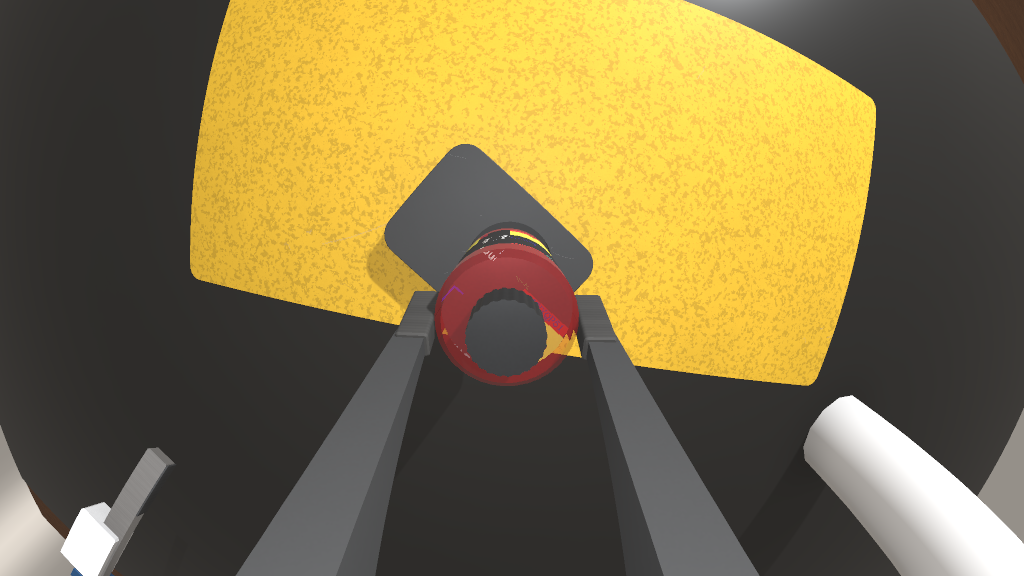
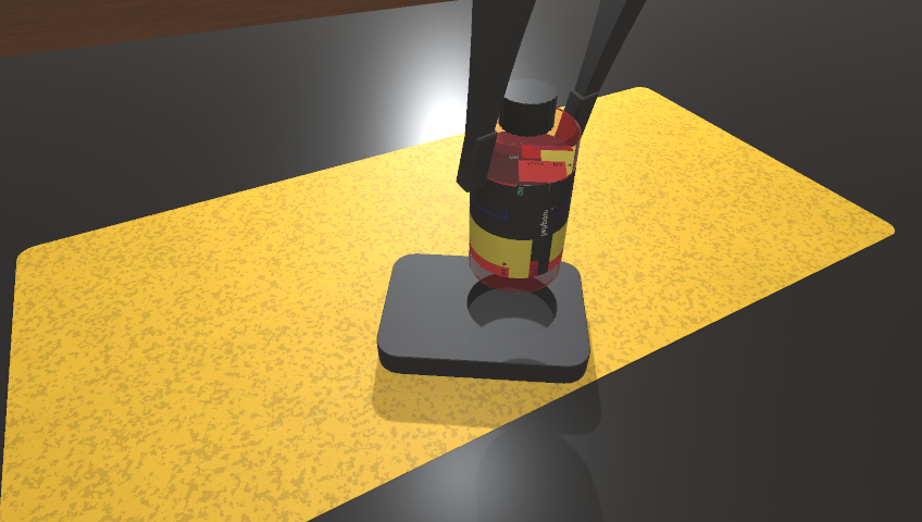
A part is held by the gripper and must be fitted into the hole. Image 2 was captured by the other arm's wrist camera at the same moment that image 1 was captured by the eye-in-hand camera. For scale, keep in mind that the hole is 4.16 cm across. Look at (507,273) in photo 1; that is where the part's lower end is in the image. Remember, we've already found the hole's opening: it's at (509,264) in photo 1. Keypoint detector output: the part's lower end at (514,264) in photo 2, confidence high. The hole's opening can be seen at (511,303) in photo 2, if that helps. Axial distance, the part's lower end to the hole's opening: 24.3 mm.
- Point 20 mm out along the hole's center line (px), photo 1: (509,272)
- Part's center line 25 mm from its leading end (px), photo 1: (507,287)
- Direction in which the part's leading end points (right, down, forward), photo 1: [-0.01, -0.23, 0.97]
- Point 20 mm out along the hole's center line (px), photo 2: (515,271)
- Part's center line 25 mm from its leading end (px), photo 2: (518,217)
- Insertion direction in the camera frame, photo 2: [-0.01, 0.75, 0.66]
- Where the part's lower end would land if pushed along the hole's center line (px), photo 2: (510,303)
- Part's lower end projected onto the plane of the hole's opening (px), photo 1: (508,263)
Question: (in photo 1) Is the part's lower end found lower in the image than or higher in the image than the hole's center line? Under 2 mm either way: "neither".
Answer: neither
